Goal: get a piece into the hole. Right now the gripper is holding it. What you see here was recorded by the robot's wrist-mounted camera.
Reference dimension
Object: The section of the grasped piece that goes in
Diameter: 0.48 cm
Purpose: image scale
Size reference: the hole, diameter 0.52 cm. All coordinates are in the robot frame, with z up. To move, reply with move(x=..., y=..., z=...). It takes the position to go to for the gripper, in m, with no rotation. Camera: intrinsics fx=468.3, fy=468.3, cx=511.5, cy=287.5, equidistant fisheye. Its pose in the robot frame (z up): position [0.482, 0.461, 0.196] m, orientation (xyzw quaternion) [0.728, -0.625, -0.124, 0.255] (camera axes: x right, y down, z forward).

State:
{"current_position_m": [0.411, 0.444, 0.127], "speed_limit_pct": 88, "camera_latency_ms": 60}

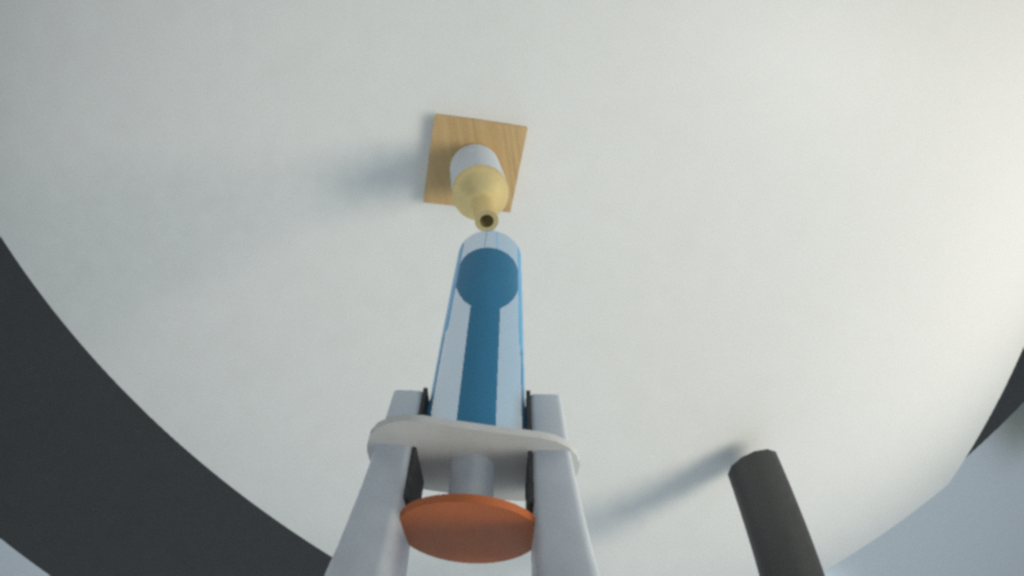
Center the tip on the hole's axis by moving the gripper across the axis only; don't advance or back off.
move(x=0.412, y=0.445, z=0.127)
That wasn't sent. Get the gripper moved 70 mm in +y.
move(x=0.411, y=0.514, z=0.127)
